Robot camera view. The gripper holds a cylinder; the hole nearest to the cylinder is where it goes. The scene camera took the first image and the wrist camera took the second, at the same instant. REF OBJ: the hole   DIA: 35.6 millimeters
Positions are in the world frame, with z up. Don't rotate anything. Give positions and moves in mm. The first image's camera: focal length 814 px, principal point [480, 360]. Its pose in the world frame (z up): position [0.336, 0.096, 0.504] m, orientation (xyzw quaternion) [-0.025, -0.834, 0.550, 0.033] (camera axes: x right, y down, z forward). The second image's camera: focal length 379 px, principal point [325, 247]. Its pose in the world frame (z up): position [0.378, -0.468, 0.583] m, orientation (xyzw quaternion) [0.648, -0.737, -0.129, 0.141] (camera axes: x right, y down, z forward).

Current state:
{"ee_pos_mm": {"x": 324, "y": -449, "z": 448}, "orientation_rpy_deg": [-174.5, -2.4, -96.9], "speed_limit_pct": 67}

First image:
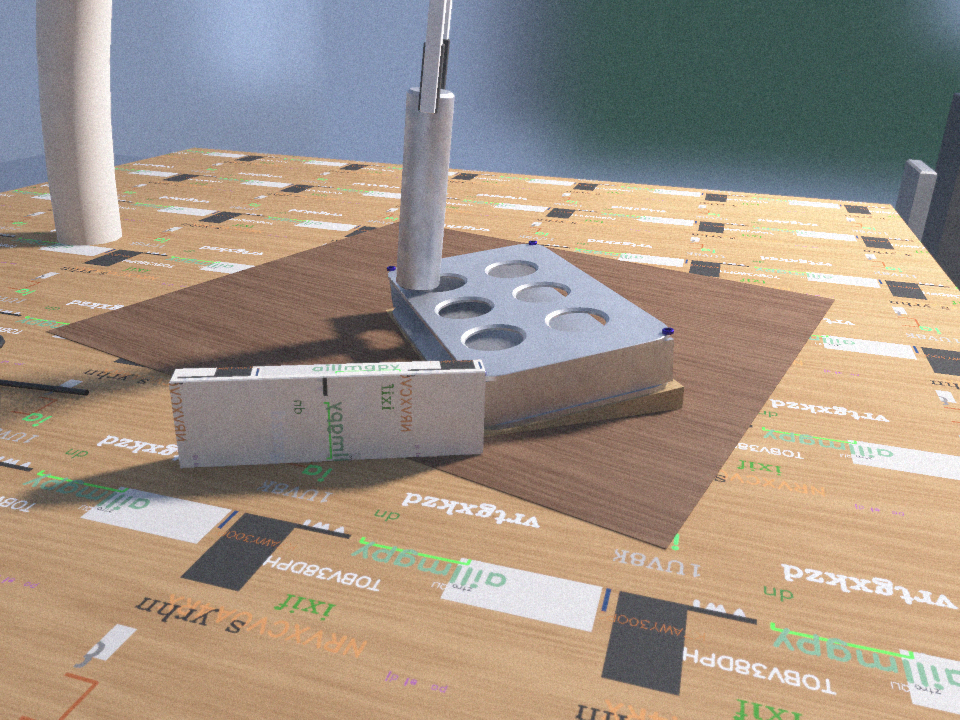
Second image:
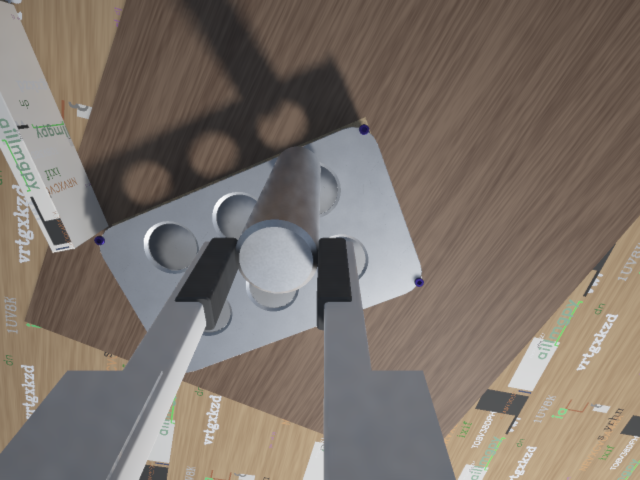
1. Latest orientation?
[-174.5, -2.4, -96.9]
